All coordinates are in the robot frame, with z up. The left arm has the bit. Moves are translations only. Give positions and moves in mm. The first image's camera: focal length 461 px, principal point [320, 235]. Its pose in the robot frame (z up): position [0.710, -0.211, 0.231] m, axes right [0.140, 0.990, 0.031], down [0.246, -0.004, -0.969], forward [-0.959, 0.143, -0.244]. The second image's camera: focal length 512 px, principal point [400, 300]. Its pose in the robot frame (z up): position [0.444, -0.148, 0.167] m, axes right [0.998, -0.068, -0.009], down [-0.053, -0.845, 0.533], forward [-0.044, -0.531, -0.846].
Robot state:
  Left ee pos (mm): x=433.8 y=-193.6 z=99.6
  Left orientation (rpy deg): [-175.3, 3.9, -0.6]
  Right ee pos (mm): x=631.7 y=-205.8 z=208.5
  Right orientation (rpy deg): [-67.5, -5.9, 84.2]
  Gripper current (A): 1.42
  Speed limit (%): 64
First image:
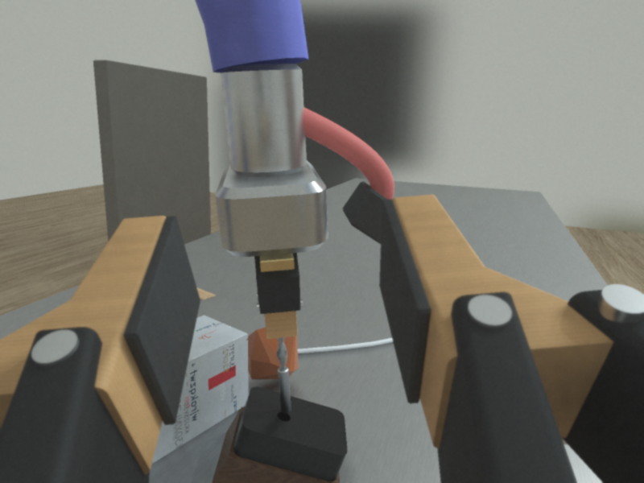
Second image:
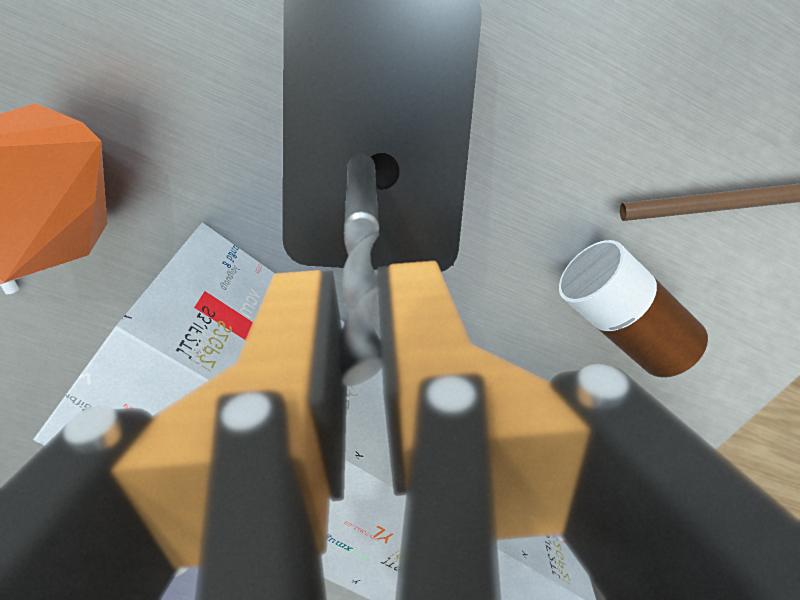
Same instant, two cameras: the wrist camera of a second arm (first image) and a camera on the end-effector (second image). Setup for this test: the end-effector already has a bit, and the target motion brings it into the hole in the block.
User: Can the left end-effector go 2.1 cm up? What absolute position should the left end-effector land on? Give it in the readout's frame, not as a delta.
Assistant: x=433.8 y=-193.6 z=120.6

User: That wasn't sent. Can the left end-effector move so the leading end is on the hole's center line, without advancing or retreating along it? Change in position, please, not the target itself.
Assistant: x=5.2 y=-1.7 z=0.3
